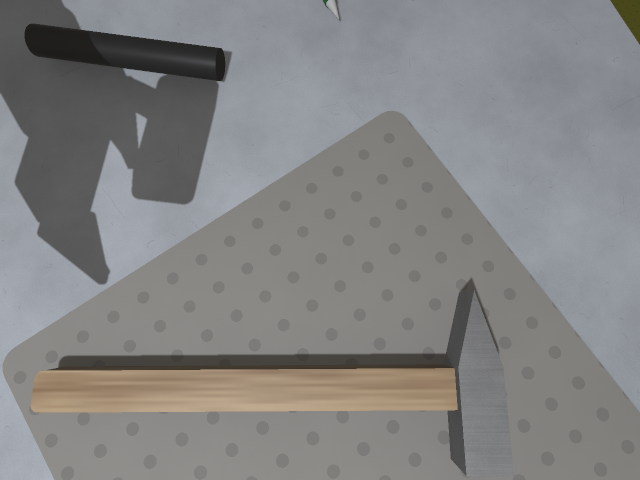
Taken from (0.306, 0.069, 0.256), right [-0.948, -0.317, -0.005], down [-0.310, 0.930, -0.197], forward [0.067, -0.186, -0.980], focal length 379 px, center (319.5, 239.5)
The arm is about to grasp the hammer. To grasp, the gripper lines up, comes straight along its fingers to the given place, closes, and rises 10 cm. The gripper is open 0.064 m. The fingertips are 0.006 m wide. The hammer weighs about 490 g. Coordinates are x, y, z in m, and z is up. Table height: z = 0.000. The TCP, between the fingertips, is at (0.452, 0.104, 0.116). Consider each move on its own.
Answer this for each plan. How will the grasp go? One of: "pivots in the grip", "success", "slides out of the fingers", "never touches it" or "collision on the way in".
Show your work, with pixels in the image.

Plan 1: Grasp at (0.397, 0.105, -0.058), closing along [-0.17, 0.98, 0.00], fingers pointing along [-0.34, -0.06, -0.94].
Open fingertips: (193, 364) and (210, 284)
Their height above the table: -0.058 m
Way in: a finger hits the hammer at (99, 373).
Answer: collision on the way in

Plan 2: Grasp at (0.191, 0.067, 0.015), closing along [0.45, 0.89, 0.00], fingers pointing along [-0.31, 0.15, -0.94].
Open fingertips: (469, 415) and (537, 336)
Their height above the table: 0.015 m
Way in: a finger hits the hammer at (465, 413).
Answer: collision on the way in

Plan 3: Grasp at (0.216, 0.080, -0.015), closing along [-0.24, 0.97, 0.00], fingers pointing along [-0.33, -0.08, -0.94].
Open fingertips: (441, 425) and (443, 326)
Their height above the table: -0.015 m
Way in: a finger hits the table at (438, 325).
Answer: collision on the way in
